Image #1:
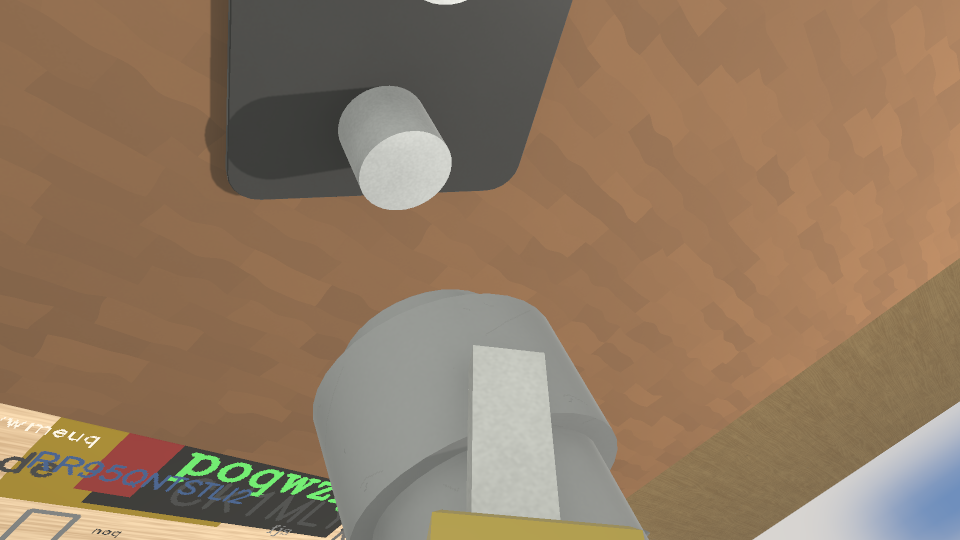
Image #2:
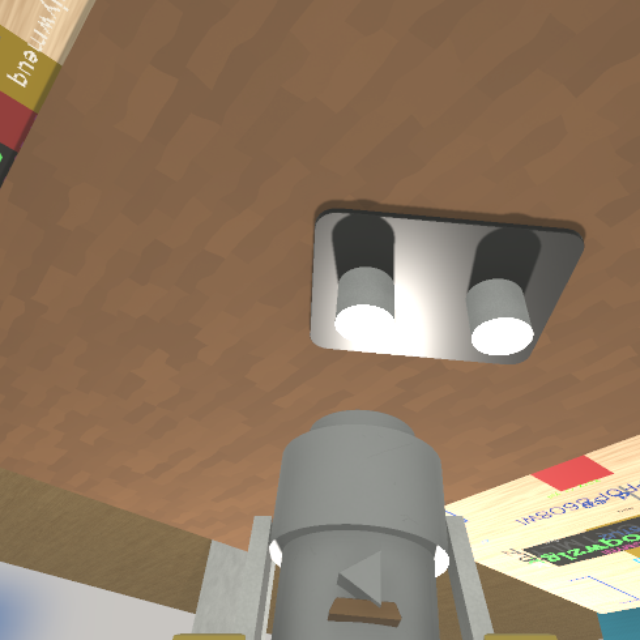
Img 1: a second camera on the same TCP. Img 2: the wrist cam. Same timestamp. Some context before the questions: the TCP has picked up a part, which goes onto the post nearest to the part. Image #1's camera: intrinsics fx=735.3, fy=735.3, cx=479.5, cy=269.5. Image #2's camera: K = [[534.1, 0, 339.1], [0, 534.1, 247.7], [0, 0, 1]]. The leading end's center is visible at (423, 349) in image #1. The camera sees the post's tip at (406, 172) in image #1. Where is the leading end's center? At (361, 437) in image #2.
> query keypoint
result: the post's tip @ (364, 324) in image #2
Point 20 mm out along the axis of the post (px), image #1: (432, 222)
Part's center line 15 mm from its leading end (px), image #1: (449, 410)
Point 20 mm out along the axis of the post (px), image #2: (363, 365)
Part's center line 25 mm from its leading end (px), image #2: (359, 522)
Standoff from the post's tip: 57.1 mm
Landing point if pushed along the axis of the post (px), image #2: (366, 300)
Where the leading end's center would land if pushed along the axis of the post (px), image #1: (349, 176)

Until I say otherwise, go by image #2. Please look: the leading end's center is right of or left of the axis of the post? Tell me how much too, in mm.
0.3 mm right

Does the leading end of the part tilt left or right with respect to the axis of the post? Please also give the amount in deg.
0.0°

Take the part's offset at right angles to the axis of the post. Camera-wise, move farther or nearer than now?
Farther

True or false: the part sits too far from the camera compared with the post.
False

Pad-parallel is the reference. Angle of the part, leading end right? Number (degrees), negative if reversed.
3.5
